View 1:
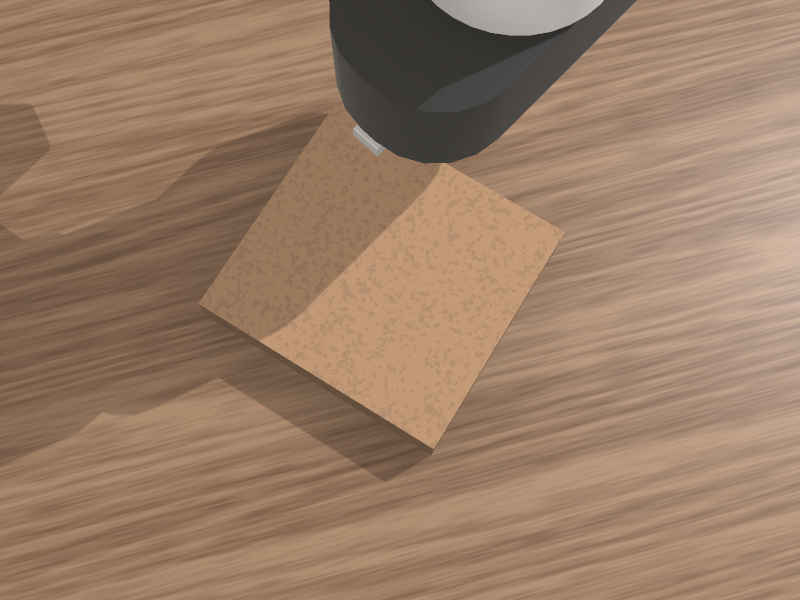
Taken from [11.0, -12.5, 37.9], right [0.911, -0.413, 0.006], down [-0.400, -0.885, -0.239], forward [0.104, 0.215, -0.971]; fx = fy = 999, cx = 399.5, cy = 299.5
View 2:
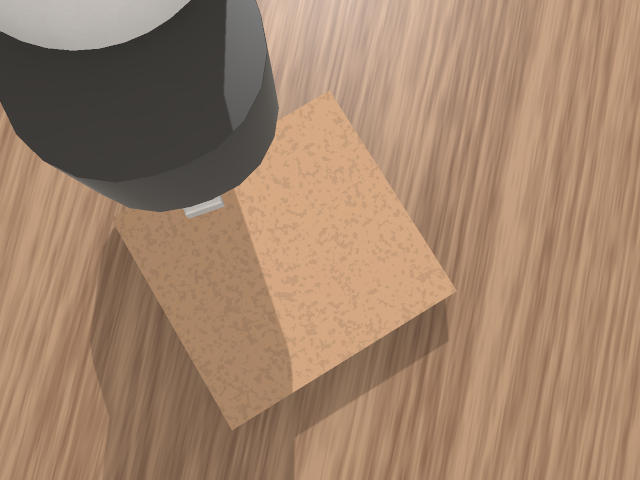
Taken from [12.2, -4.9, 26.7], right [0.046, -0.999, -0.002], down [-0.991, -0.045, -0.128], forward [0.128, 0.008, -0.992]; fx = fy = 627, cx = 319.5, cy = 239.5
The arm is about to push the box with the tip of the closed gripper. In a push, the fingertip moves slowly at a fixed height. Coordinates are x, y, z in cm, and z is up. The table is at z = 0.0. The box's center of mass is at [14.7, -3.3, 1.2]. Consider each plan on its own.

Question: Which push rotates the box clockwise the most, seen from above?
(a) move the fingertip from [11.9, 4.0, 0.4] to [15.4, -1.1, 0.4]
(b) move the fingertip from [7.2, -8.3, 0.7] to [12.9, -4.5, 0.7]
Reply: (a)

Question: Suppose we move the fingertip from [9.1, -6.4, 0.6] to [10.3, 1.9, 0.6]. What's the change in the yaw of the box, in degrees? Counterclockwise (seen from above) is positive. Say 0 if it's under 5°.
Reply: -30

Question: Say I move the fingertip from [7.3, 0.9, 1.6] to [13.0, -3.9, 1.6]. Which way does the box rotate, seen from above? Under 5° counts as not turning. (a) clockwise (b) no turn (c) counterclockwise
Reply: c

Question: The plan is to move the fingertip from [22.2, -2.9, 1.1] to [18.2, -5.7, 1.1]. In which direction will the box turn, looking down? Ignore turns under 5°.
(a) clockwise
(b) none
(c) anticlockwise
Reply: a

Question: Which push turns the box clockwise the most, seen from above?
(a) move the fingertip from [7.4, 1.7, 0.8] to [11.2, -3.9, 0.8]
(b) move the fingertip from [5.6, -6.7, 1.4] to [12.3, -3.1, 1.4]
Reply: (b)

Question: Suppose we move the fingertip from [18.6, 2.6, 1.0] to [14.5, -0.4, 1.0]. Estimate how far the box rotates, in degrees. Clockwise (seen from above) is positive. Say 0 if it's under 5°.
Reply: -16

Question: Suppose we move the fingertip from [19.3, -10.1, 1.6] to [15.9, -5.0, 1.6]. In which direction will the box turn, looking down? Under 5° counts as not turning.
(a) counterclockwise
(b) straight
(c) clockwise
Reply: b

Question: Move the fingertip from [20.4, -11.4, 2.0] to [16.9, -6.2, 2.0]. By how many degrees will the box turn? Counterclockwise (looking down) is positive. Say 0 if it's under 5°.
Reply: 0

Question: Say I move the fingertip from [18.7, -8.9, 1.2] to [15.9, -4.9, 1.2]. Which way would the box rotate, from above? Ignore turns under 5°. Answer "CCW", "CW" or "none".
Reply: none

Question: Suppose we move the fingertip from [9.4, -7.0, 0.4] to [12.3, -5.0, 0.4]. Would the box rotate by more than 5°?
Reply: No.
